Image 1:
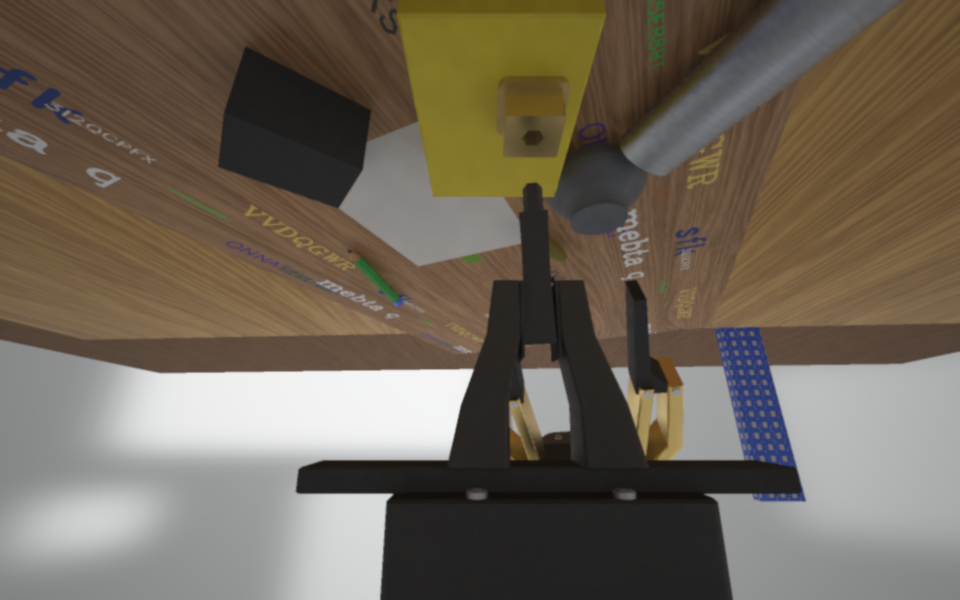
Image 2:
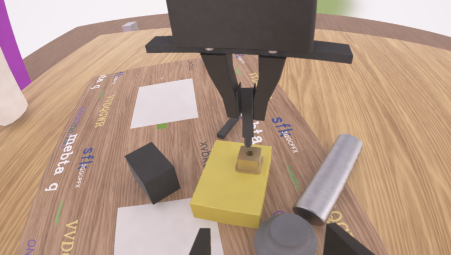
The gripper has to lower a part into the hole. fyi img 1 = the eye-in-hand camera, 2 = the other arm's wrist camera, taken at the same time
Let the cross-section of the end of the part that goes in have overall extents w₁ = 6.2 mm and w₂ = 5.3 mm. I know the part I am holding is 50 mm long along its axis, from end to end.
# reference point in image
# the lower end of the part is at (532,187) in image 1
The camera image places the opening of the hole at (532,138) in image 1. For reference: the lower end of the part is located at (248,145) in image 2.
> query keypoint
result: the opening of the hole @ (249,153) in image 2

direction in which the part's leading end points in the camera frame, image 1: [0.00, -0.94, 0.33]
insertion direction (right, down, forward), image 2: [0.05, 0.78, 0.62]
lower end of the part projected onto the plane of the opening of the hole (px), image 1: (530,151)
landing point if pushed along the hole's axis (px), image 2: (248,158)
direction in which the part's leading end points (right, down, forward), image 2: [0.06, 0.77, 0.64]
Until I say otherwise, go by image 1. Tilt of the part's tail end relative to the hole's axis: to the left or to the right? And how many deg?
0 deg
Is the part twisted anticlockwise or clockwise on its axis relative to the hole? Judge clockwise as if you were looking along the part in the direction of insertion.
anticlockwise
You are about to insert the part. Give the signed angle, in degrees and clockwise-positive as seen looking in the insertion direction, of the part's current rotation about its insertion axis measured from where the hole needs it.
-10°
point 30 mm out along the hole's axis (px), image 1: (537,219)
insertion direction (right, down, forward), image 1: [0.00, -0.93, 0.36]
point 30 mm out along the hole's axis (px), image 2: (249,124)
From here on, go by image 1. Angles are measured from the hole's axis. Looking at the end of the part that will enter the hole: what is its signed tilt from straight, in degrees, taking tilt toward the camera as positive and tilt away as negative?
2°
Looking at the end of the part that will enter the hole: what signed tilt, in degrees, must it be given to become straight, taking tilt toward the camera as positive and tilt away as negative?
-2°
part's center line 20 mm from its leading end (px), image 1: (535,244)
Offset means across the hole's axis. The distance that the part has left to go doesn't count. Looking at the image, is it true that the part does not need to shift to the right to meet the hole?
No
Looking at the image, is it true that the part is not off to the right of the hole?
Yes
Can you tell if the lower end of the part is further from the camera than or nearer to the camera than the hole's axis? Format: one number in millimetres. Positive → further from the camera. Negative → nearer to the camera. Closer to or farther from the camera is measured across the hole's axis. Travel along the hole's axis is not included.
5.6
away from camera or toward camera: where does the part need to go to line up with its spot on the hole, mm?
toward camera, 5.6 mm
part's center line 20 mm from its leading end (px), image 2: (247,125)
